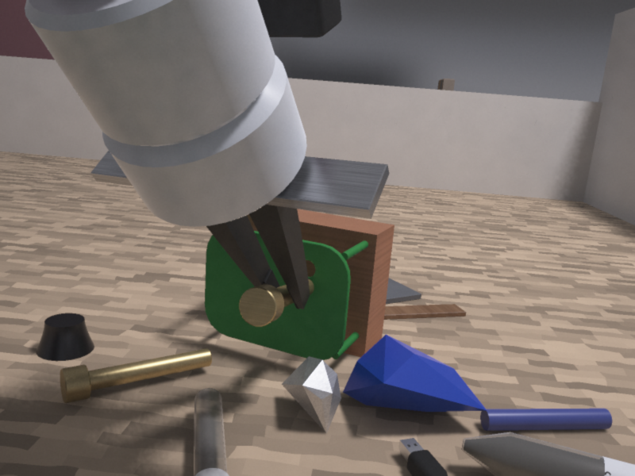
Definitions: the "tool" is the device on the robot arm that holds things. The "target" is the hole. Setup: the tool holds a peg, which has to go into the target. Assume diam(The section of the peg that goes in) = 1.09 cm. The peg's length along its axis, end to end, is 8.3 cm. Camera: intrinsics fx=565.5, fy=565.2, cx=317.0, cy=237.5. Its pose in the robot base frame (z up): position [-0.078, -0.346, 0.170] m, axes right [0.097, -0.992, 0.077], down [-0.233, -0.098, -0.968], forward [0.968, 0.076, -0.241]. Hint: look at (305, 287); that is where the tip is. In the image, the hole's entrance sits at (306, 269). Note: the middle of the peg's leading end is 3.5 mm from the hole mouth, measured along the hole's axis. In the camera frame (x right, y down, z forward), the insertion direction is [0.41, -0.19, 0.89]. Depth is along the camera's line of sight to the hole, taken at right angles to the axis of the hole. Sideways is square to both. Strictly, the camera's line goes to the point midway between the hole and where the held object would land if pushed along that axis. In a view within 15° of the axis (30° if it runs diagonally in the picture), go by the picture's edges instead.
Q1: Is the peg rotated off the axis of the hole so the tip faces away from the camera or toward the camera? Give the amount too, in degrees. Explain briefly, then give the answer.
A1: If it were straight, the peg would be seen about 30° from end-on
It's seen about 17° from end-on
Its back end leans 30 - 17 = 13° toward the camera, so its tip points away from the camera
Answer: away, 13°
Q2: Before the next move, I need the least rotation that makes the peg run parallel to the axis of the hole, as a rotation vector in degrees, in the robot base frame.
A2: [-4, -10, -9]
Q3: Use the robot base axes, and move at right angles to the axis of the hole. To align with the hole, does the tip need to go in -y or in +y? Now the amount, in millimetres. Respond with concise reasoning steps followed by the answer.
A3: Move down in the image ≈ -9.2 mm, along [-0.20, -0.59, -0.78]
Move away from the camera ≈ -4.8 mm, along [0.25, 0.74, -0.62]
y: -9.2 × -0.59 + -4.8 × 0.74 = 1.9 mm
Answer: +y, 1.9 mm
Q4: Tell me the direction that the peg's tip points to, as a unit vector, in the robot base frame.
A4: [0.97, -0.17, -0.19]
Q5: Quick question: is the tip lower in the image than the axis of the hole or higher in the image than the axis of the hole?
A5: lower
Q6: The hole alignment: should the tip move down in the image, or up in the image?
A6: up
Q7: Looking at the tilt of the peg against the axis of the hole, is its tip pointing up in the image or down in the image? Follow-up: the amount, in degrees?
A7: down, 3°
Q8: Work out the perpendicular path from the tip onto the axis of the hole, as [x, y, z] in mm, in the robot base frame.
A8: [0.6, 1.9, 10.2]
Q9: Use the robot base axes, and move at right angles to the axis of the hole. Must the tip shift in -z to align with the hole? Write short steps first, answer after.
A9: Move down in the image ≈ -9.2 mm, along [-0.20, -0.59, -0.78]
Move away from the camera ≈ -4.8 mm, along [0.25, 0.74, -0.62]
z: -9.2 × -0.78 + -4.8 × -0.62 = 10.2 mm
Answer: no
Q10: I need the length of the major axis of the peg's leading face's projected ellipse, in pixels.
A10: 16 px
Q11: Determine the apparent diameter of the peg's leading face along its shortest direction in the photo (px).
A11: 15 px
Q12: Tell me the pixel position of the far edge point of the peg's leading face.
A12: (299, 290)
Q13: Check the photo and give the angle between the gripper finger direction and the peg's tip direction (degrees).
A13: 40°
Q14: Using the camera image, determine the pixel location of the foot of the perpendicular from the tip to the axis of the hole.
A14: (303, 270)
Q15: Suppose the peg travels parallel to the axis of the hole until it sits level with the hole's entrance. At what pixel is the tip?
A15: (308, 285)
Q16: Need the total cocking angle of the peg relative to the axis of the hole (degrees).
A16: 14°
